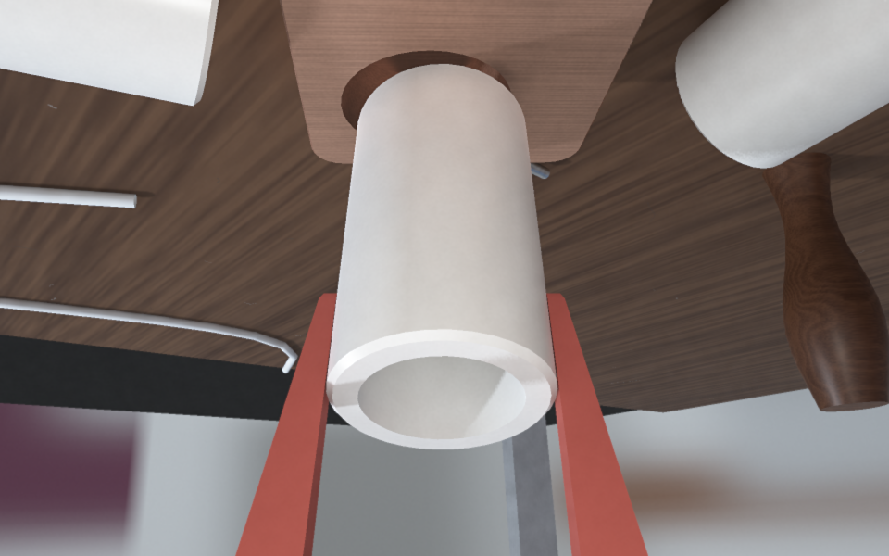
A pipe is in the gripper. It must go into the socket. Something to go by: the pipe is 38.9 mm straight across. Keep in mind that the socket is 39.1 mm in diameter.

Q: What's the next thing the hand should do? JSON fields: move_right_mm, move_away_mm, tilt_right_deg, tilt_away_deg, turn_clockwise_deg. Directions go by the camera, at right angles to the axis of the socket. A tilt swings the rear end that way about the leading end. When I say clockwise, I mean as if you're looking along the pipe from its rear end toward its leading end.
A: {"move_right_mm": -3.2, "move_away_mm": -3.0, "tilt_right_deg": 2, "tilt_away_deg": 20, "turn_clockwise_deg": 0}

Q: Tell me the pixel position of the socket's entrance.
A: (426, 105)

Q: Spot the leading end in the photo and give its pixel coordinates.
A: (441, 137)

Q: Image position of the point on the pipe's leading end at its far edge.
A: (443, 198)

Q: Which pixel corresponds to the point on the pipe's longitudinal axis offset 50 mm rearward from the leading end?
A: (441, 311)

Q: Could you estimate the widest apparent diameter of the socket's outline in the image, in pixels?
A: 170 px

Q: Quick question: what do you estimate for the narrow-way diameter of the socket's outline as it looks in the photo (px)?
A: 98 px

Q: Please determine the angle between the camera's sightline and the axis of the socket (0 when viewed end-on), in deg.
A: 56°

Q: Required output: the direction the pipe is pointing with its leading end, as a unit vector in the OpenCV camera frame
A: [0.00, -0.78, 0.63]

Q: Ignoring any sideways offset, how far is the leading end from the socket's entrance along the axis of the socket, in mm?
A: 6.7 mm

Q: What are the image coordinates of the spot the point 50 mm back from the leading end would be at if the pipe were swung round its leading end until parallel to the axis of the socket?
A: (452, 348)

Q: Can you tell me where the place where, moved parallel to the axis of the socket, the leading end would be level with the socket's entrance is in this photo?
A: (440, 112)
